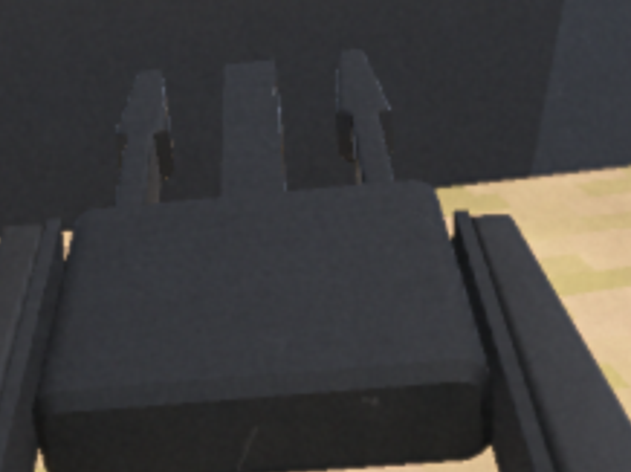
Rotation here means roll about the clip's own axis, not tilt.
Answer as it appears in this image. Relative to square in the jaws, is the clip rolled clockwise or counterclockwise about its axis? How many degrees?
Counterclockwise, 5°
